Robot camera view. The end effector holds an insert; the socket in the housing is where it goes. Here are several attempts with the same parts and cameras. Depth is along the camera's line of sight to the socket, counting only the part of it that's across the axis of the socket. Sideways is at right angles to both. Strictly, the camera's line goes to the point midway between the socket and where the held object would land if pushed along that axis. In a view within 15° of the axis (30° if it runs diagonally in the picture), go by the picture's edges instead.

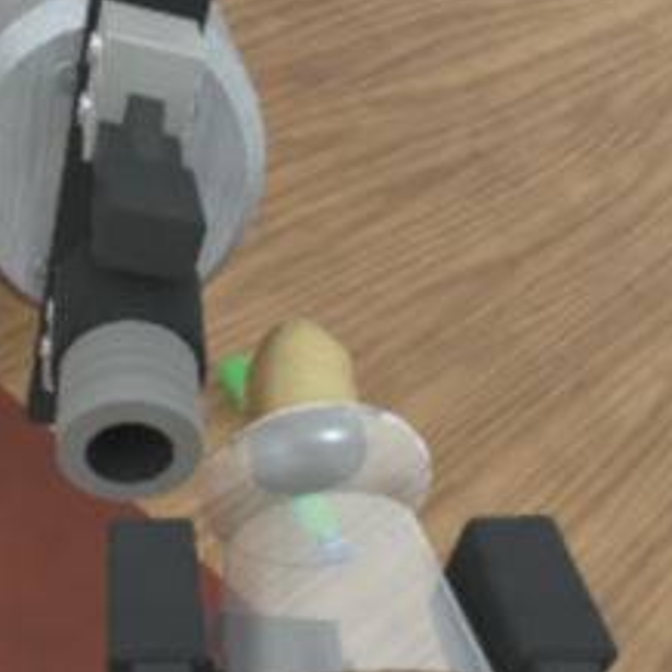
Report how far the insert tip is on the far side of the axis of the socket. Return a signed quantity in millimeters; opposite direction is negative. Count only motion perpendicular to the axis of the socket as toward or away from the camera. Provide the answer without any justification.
-18.1
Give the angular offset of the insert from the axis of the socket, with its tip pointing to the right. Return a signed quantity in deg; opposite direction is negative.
0
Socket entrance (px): (129, 454)
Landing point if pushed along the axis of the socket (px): (288, 327)

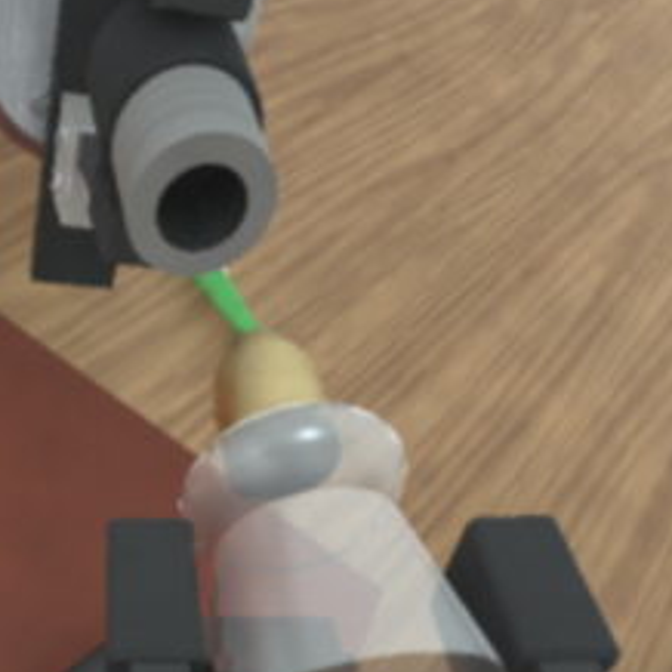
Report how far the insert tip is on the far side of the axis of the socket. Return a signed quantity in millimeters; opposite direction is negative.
-1.2
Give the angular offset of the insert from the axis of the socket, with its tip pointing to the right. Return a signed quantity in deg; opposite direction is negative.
+1
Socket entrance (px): (201, 209)
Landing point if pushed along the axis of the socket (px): (207, 199)

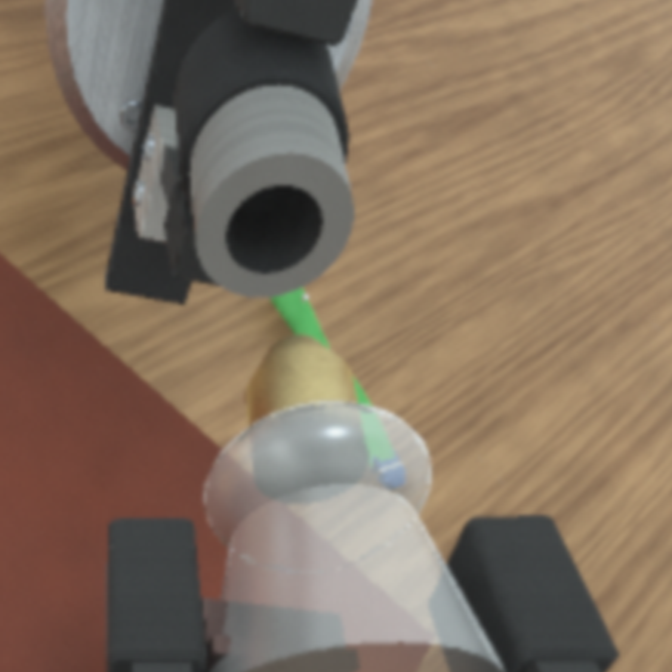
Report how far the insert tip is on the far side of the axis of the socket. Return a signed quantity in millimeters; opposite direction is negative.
0.0
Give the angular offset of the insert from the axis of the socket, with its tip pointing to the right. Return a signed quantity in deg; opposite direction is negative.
0
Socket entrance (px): (273, 231)
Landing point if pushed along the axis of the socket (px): (273, 231)

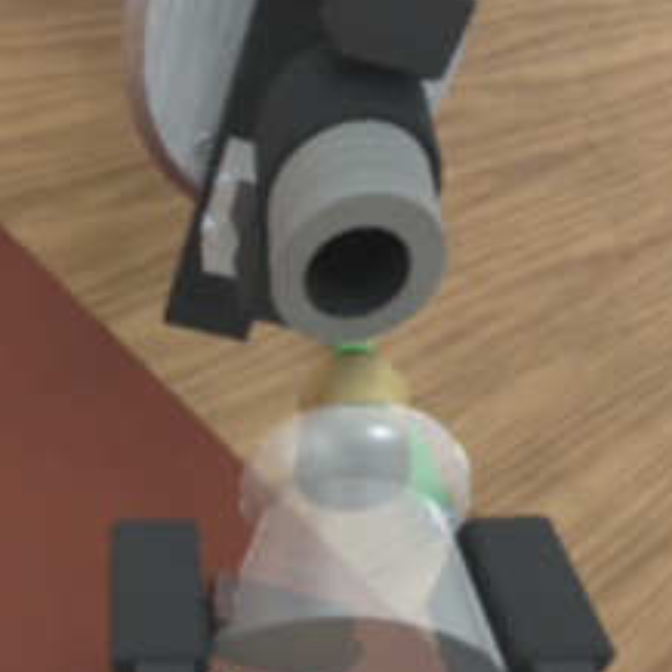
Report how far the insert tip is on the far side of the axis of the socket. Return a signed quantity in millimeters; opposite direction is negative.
+3.8
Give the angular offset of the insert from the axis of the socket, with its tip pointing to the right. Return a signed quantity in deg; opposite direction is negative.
+5
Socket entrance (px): (356, 274)
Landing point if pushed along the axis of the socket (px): (346, 304)

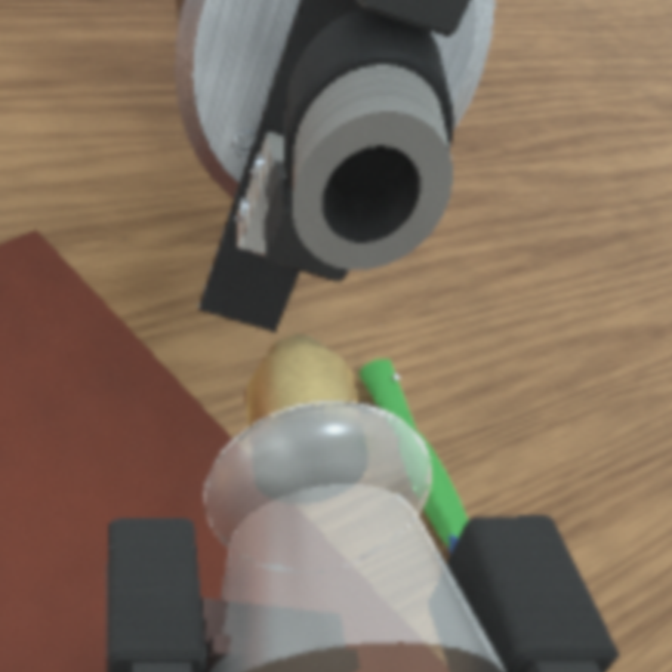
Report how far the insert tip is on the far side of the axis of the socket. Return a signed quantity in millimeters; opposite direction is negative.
+2.3
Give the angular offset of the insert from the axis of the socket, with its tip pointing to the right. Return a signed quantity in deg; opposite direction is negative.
-7
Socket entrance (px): (370, 196)
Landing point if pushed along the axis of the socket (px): (297, 226)

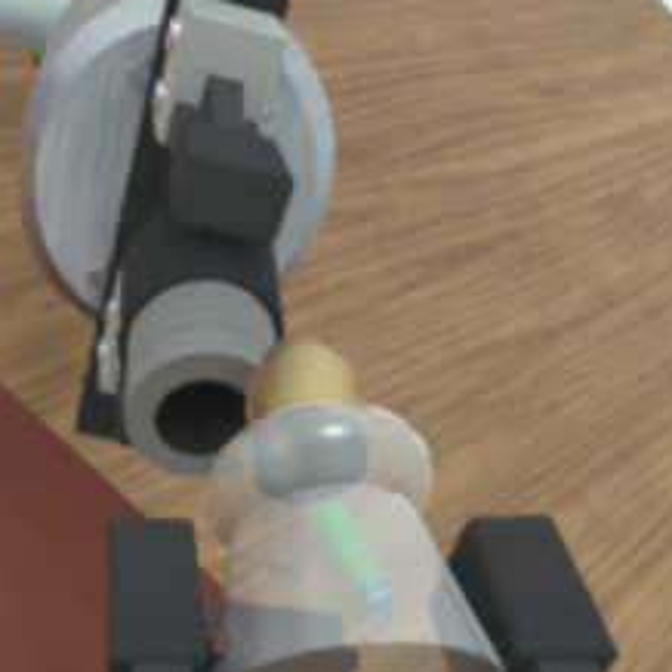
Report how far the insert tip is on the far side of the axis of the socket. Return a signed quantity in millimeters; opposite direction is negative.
-8.5
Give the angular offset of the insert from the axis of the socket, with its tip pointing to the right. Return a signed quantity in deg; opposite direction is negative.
-1
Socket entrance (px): (202, 419)
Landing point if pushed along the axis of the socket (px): (292, 349)

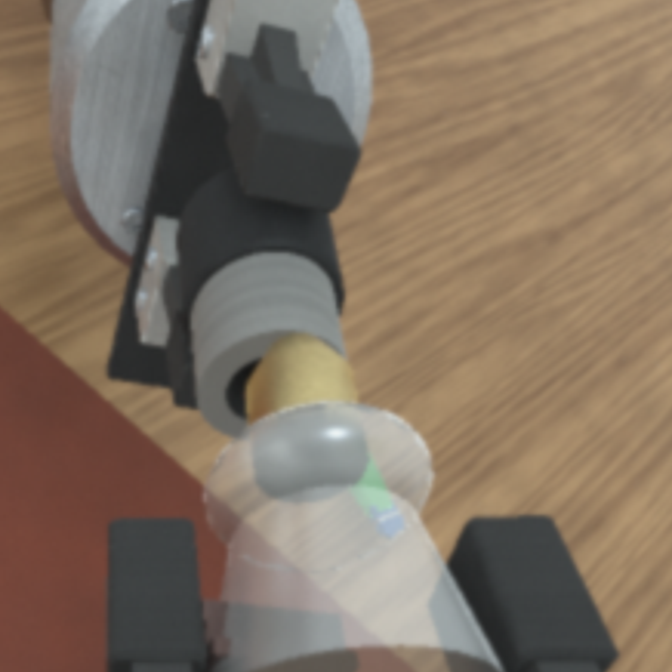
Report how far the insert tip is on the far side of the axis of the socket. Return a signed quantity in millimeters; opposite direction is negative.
-12.8
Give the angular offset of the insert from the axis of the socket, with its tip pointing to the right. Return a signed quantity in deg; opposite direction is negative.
0
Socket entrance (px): (271, 390)
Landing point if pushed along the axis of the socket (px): (286, 308)

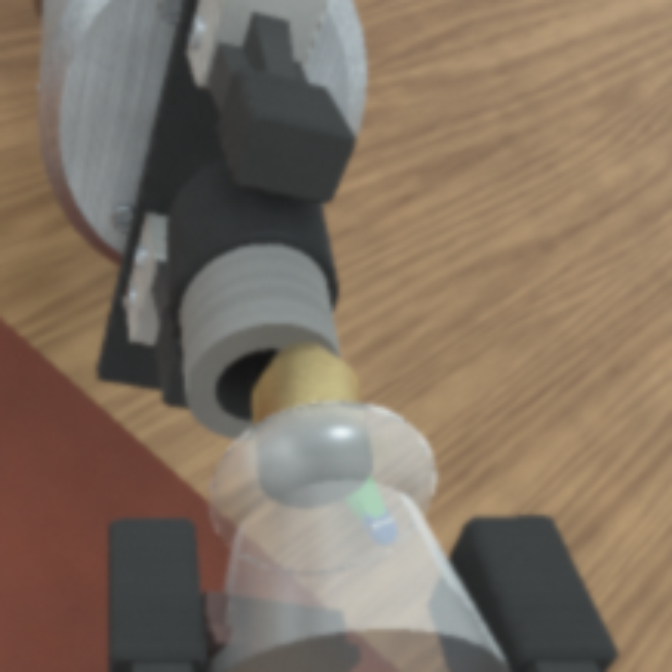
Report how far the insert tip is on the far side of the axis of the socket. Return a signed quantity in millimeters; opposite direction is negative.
-7.7
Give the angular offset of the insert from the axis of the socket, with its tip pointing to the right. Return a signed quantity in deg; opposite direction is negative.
+1
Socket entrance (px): (263, 386)
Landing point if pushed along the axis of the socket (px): (294, 332)
